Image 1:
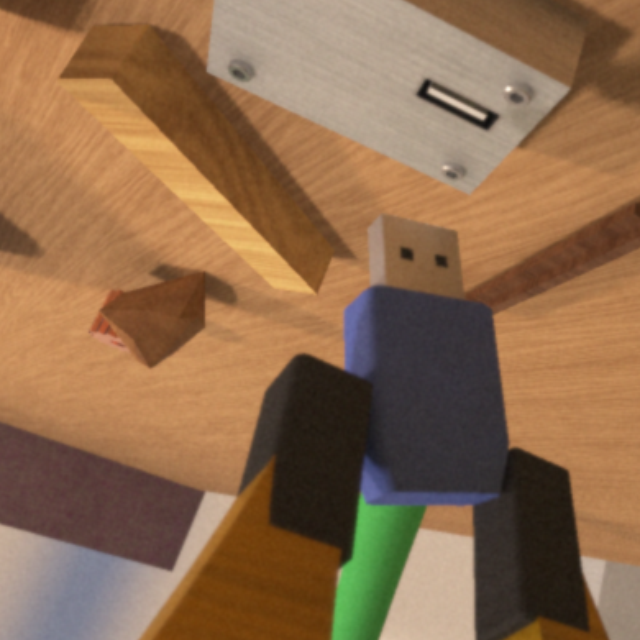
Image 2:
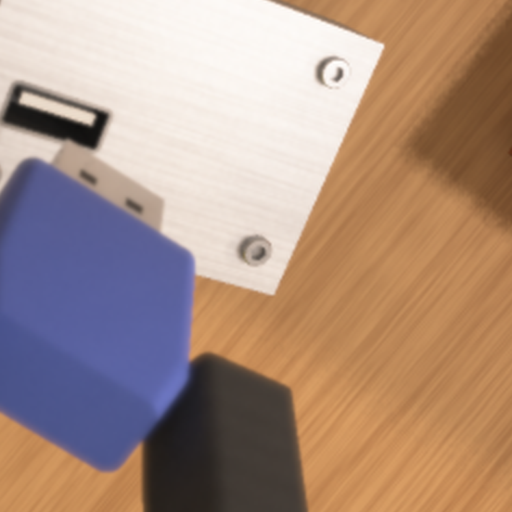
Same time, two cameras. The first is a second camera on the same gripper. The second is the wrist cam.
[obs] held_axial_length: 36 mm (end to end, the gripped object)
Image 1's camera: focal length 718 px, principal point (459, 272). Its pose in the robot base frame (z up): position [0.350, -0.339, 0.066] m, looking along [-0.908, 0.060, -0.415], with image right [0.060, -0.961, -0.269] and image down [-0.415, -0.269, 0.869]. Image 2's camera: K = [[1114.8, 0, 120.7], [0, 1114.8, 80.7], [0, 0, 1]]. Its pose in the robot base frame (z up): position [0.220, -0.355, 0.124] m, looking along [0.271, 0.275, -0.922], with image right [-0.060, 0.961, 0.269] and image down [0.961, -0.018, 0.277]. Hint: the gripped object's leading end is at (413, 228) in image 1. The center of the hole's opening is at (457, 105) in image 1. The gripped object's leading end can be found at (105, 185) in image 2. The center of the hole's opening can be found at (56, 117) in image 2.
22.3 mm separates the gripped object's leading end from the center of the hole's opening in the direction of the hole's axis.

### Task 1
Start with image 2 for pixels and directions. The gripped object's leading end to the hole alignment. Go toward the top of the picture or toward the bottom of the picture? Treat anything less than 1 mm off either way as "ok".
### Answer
ok

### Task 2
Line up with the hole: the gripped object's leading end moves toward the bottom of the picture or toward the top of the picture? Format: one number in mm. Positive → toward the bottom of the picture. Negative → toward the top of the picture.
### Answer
0

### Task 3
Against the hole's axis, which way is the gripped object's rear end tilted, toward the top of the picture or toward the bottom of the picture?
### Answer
down

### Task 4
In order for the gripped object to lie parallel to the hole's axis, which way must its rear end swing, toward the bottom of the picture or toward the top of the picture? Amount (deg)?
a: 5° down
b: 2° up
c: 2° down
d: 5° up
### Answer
b

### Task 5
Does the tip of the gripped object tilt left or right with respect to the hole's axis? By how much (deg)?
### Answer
21° right

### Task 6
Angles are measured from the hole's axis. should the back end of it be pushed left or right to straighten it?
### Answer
right

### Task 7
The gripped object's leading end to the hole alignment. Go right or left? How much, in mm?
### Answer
0 mm

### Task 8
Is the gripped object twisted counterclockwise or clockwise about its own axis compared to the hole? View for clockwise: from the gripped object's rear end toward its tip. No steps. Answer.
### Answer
clockwise

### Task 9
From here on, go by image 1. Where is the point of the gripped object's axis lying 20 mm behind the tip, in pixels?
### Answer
(423, 364)

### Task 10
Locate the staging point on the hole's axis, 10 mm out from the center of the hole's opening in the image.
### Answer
(439, 158)

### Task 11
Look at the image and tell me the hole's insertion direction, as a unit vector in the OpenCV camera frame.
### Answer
[0.27, -0.87, 0.42]

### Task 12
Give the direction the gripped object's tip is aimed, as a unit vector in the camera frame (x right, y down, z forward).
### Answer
[-0.10, -0.88, 0.46]

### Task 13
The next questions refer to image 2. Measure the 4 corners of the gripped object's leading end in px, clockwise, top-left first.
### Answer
(66, 137), (166, 199), (142, 232), (44, 171)

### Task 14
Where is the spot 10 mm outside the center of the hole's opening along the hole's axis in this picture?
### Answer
(75, 144)

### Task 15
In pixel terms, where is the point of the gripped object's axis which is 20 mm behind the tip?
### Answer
(79, 280)

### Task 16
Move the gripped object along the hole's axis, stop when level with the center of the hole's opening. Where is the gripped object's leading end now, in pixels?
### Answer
(57, 118)

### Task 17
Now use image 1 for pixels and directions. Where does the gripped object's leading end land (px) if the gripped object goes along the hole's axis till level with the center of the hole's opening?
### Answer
(456, 104)
